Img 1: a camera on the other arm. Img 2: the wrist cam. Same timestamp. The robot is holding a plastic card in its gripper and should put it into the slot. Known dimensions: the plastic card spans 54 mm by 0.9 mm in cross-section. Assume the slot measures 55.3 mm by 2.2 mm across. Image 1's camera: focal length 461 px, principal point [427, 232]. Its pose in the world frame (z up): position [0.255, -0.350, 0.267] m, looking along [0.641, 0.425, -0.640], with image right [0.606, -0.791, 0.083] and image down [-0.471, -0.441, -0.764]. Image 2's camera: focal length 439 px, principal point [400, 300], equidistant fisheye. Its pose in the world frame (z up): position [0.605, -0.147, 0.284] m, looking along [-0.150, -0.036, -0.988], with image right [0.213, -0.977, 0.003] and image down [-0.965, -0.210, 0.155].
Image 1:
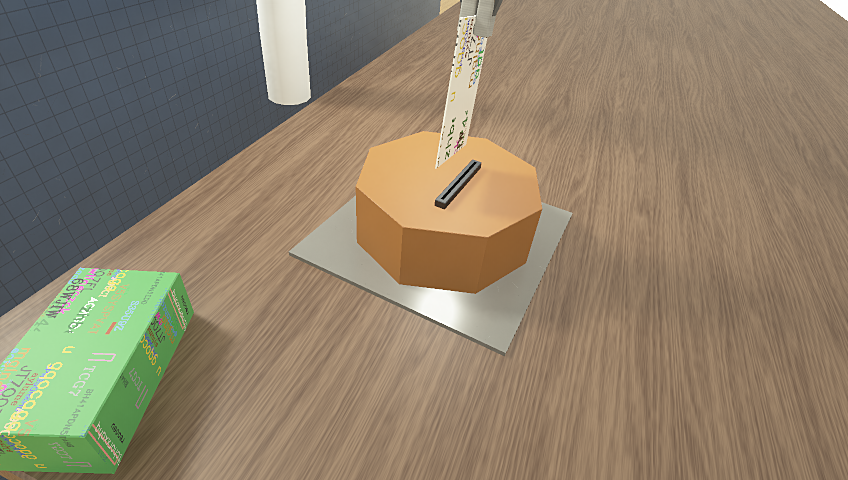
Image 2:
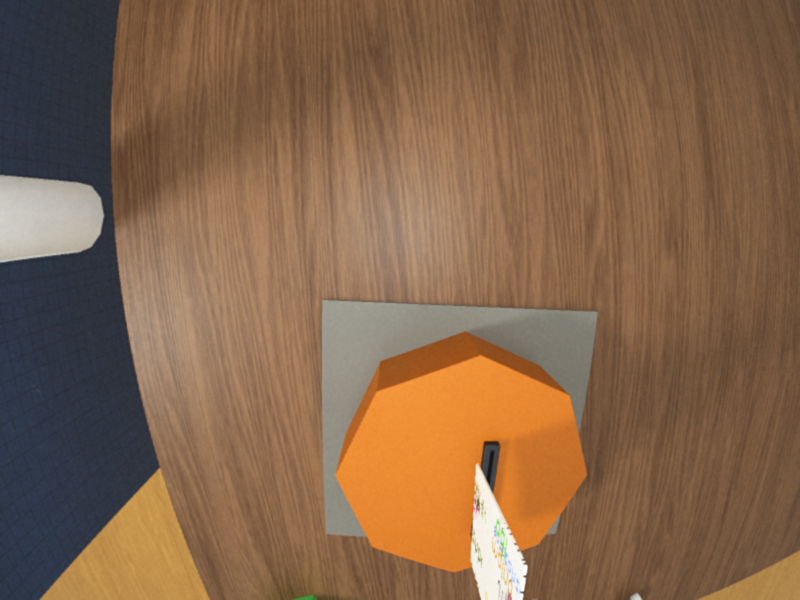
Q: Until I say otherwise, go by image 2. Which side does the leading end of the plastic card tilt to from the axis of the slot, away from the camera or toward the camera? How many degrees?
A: Away, 8.6 degrees
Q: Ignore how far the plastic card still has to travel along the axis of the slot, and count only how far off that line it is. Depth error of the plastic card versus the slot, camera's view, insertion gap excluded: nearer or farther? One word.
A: nearer
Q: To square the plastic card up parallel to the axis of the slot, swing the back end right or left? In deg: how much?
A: Left, 2.4 degrees
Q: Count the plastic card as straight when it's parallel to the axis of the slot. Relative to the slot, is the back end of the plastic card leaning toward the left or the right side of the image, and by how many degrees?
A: Toward the right side, 2.4 degrees
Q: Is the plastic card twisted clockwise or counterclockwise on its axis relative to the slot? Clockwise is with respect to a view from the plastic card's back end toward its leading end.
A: Counterclockwise
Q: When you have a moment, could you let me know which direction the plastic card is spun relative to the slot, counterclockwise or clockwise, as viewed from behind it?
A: Counterclockwise
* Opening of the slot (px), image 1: [459, 179]
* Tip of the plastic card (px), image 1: [451, 155]
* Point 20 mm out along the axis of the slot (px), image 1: [463, 153]
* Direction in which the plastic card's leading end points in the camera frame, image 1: [-0.14, 0.84, 0.52]
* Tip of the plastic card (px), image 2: [474, 514]
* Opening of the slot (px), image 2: [485, 496]
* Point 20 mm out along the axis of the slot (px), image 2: [493, 519]
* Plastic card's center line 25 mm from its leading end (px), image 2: [483, 540]
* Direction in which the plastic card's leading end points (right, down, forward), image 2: [0.00, 0.00, 1.00]
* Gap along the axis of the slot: 15.5 mm
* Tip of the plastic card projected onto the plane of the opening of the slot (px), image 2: [469, 496]
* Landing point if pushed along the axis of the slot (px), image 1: [449, 175]
